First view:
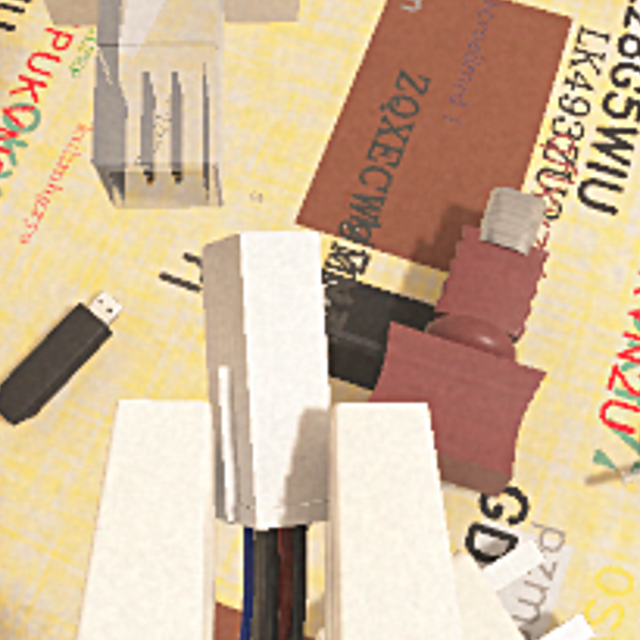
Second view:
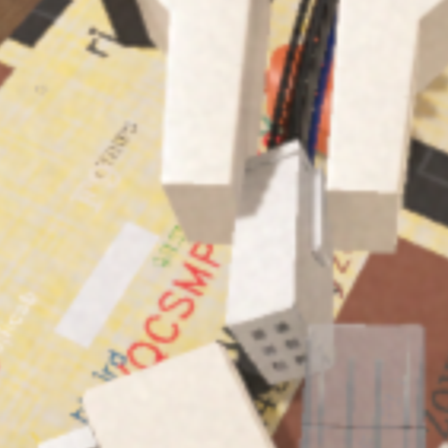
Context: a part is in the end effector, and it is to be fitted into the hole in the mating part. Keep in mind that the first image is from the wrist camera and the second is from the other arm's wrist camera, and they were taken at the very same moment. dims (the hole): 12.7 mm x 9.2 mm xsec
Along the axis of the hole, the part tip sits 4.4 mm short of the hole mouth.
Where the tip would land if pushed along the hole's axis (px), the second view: (278, 379)

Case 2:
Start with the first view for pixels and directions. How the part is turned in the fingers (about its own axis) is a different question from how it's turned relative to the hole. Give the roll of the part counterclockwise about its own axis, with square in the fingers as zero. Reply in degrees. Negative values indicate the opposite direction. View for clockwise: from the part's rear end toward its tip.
-23
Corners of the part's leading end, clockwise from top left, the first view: (200, 246), (240, 230), (318, 230), (272, 245)
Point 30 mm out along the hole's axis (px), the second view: (369, 170)
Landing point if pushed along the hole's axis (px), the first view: (257, 197)
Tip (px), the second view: (281, 347)
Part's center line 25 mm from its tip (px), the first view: (271, 477)
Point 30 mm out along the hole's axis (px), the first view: (159, 484)

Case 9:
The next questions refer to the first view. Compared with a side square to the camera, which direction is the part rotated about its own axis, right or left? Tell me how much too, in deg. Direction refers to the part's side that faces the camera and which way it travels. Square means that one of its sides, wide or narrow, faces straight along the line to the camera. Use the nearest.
Right, 22°

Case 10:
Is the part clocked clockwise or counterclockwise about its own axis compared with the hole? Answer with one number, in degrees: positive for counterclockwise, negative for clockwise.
-22

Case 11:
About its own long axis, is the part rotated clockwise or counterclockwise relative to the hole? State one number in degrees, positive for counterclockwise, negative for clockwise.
-22
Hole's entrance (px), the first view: (161, 189)

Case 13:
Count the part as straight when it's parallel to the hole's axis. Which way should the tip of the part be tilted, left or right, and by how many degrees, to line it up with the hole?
Right, 3 degrees

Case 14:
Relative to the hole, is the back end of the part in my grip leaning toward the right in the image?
Yes
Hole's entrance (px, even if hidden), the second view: (364, 364)
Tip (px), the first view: (257, 238)

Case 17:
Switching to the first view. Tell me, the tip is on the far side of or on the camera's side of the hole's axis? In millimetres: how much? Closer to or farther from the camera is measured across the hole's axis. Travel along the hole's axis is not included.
Far side, 3.0 mm

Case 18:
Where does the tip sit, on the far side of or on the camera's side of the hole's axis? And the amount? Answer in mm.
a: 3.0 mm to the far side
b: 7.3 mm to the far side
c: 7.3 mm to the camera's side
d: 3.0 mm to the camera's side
a

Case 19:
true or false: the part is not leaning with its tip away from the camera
true

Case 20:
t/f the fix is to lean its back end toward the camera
true

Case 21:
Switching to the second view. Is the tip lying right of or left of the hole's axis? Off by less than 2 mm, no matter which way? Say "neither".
Left

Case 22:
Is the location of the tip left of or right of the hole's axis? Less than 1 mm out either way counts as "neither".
Left

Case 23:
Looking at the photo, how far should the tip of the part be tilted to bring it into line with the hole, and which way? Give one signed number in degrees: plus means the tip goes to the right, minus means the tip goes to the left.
-2°

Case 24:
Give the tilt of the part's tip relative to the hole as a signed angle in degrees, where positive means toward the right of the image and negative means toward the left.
+2°

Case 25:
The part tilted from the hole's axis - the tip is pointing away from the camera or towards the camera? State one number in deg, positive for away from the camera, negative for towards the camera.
-7
